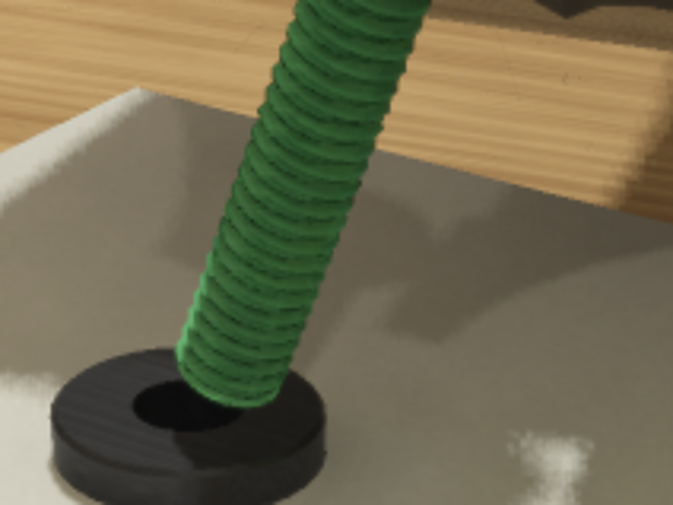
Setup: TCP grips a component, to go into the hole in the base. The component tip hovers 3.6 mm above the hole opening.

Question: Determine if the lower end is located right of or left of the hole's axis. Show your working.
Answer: Lower end at (227, 373), hole at (188, 405)
Gap along the axis ≈ 3.6 mm
Pushed straight in, it lands at (228, 419)
Its miss has a component of 38.9 px right
Scale that way ≈ 13.83 px/mm
Offset = 38.9 / 13.83 = 2.8 mm
Answer: Right
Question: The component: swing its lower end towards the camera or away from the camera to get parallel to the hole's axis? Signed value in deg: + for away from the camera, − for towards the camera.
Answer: -11
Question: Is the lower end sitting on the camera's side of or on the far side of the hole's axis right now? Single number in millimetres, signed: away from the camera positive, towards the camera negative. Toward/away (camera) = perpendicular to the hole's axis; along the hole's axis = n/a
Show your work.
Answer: Lower end at (227, 373), hole at (188, 405)
Gap along the axis ≈ 3.6 mm
Pushed straight in, it lands at (228, 419)
Its miss has a component of 14.5 px towards the camera
Scale that way ≈ 6.44 px/mm
Offset = 14.5 / 6.44 = 2.3 mm
Answer: -2.3
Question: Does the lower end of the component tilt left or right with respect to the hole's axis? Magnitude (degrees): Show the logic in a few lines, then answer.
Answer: Lower end at (227, 373)
20 mm back along its center line: (315, 134)
If it were straight, that would be at (220, 92)
The difference has a component of 92.1 px right
At about 15.37 px/mm, that's 92.1 / 15.37 = 6.0 mm
Its upper end leans asin(6.0 / 20) = 17° that way, so its lower end points left
Answer: 17 degrees left
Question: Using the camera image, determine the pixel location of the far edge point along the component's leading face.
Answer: (228, 341)
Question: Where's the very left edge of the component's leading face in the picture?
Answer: (174, 360)
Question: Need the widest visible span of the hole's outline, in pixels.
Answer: 114
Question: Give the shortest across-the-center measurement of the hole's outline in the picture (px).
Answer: 52
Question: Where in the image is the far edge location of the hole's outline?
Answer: (188, 379)
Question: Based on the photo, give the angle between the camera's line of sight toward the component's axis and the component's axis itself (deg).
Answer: 55
